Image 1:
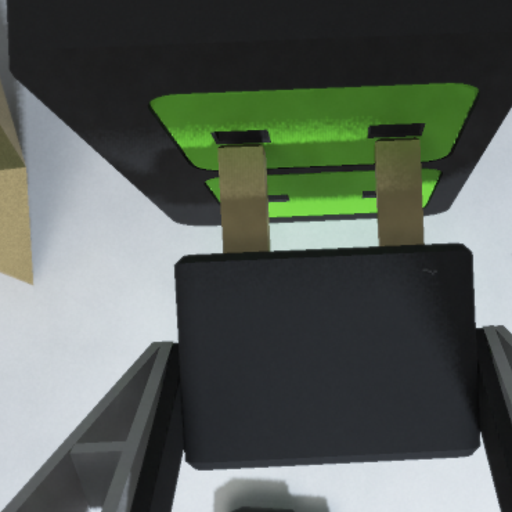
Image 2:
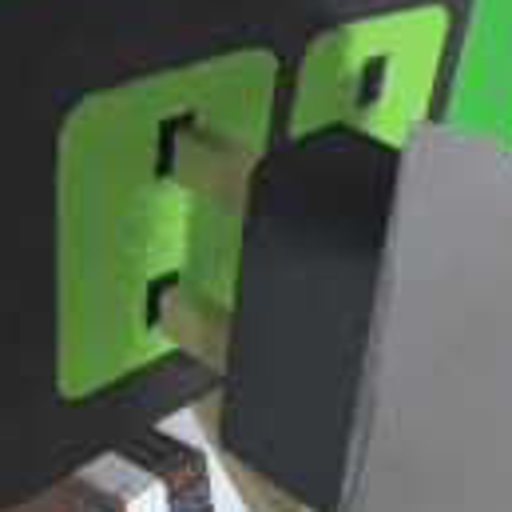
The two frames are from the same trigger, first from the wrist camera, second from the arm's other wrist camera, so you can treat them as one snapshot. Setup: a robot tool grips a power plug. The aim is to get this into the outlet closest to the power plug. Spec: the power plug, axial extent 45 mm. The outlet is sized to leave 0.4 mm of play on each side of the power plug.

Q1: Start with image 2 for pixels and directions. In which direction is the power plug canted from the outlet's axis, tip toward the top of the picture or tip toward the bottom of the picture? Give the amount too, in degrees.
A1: 2 deg down
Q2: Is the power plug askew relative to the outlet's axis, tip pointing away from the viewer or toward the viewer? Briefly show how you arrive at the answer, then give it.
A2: If it were straight, the power plug would be seen about 53° from end-on
It's seen about 55° from end-on
Its rear end leans 55 - 53 = 2° away from the viewer, so its tip points toward the viewer
Final answer: toward
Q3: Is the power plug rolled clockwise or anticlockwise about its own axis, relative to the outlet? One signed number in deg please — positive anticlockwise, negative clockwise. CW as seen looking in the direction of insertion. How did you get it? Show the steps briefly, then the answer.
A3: Across its tip, its midline runs from (167,325) to (185,125)
Matched to the outlet, that would run from (167,325) to (185,125)
So it's rolled about 0°
Final answer: 0
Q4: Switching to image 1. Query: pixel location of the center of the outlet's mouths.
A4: (318,134)
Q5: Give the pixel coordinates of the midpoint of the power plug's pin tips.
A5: (319,143)
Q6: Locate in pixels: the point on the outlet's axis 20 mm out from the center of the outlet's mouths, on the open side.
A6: (325,273)
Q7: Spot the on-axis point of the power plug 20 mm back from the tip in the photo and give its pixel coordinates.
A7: (326,284)
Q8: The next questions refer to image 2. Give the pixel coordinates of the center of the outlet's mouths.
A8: (167,226)
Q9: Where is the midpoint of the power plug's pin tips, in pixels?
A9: (175,231)
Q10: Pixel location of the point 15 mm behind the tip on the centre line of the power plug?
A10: (267,287)
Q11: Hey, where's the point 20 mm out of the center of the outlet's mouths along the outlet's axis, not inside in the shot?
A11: (285,305)
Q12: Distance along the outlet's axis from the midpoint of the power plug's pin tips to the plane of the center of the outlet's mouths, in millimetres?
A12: 1.4 mm
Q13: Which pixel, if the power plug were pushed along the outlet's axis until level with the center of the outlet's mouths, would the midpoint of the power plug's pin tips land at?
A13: (167,226)
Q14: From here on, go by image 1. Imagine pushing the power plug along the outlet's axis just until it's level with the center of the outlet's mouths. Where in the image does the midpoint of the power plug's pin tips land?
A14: (318,133)
